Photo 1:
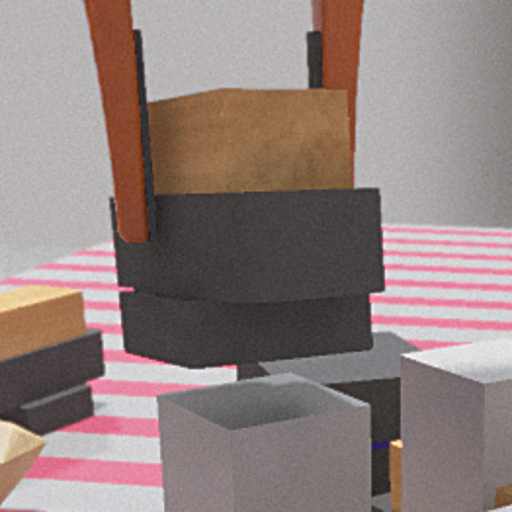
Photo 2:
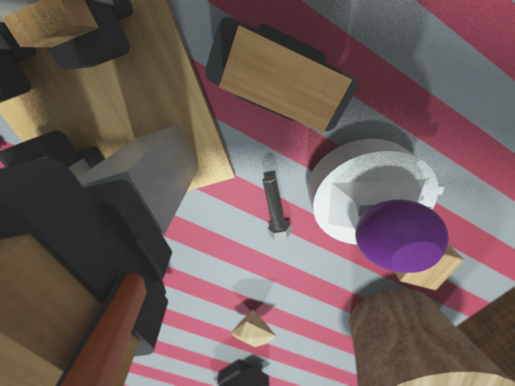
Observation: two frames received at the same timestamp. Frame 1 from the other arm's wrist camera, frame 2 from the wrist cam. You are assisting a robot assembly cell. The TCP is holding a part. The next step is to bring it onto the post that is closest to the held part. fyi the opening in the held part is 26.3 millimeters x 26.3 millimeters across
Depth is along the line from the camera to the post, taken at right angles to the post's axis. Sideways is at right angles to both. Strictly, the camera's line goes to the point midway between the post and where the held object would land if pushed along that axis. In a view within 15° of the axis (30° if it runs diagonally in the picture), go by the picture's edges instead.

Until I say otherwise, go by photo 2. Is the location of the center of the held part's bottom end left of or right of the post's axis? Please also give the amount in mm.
Right, 1.5 mm
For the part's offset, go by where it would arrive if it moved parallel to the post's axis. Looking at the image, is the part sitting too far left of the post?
No
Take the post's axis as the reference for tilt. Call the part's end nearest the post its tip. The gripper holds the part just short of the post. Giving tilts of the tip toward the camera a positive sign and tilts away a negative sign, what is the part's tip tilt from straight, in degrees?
+4.6°
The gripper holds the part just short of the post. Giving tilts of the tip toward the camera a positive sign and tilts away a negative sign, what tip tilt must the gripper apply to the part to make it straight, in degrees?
-4.6°
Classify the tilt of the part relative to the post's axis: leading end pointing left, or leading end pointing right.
Left
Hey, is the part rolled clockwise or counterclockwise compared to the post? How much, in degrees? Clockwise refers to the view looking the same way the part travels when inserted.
Clockwise, 4.4 deg
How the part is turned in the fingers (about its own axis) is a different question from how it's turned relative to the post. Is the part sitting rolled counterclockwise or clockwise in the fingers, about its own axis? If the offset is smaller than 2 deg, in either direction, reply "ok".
Counterclockwise
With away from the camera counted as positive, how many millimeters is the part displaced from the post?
-1.6 mm
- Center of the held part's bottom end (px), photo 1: (247, 351)
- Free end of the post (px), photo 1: (262, 399)
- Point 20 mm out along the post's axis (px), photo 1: (257, 278)
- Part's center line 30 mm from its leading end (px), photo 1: (232, 160)
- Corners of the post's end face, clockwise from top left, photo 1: (156, 394), (290, 372), (370, 404), (229, 430)
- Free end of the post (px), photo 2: (113, 214)
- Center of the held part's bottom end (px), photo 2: (107, 228)
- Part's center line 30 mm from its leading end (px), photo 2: (43, 324)
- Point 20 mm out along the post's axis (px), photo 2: (77, 255)
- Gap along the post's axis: 8.3 mm
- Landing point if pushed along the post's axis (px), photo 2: (119, 214)
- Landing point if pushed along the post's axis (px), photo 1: (249, 400)
